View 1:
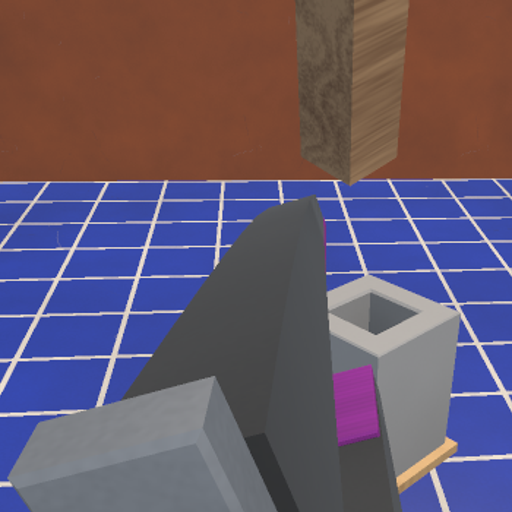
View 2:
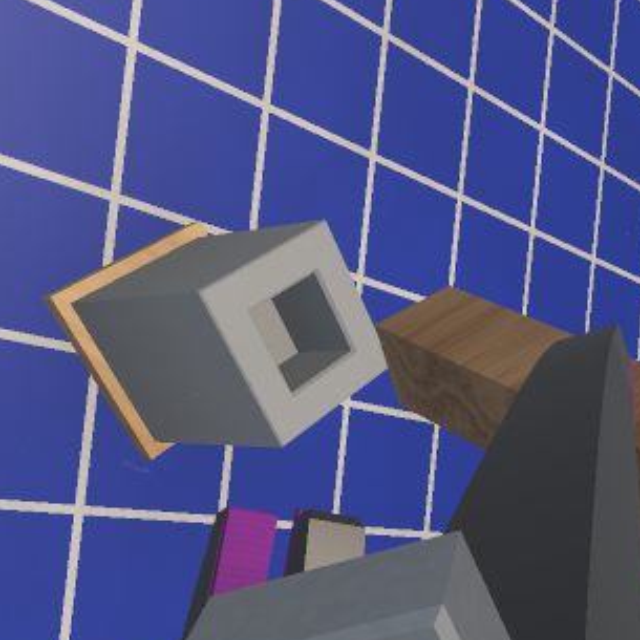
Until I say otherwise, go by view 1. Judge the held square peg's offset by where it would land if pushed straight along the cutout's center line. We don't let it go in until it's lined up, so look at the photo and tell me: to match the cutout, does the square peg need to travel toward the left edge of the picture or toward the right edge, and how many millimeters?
Toward the right edge, 7.2 mm
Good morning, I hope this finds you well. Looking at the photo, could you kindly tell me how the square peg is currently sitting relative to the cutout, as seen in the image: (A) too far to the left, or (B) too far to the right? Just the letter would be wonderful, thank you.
A
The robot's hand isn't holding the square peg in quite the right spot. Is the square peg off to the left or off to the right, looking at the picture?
It's off to the left.
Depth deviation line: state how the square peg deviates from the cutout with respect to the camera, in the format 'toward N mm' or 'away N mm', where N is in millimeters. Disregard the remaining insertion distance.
toward 6.3 mm
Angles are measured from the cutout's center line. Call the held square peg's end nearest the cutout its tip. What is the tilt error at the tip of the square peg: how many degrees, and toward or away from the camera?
19° away from the camera
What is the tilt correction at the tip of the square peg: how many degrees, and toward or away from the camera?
19° toward the camera
